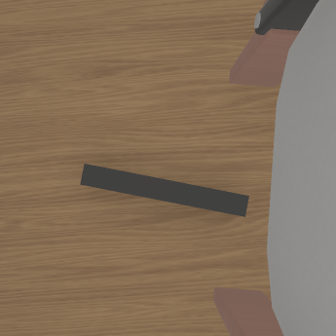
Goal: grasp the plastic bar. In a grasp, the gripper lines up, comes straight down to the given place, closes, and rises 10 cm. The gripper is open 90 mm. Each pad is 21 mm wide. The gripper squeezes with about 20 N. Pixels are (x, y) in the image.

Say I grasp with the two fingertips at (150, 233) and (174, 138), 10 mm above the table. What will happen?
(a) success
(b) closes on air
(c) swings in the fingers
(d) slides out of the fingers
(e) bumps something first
a
